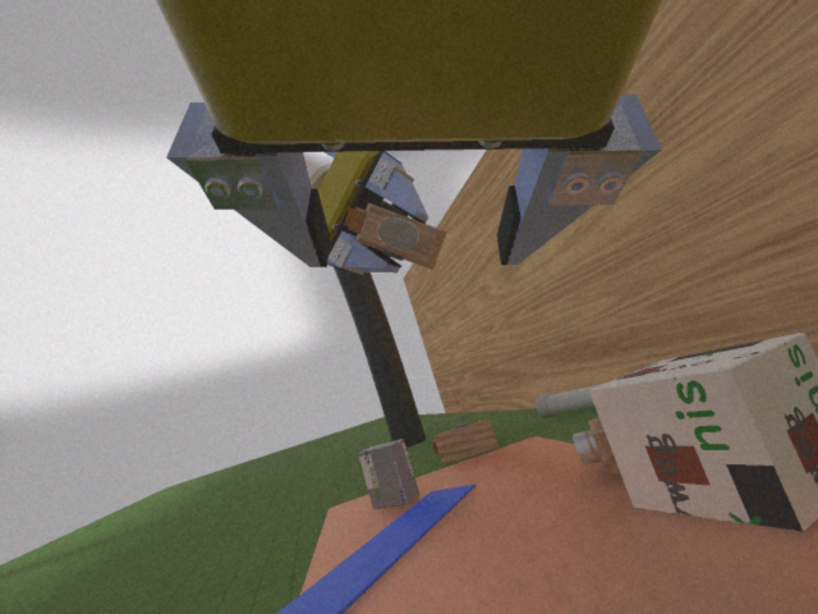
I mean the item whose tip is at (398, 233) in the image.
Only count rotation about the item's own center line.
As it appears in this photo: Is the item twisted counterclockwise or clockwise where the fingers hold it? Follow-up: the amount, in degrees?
10 deg counterclockwise

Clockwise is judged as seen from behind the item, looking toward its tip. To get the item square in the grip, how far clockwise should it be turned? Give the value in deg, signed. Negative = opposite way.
-10

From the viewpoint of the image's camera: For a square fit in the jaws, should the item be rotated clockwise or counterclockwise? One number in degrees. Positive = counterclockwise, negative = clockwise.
-10

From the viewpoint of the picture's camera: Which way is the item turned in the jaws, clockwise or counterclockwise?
counterclockwise
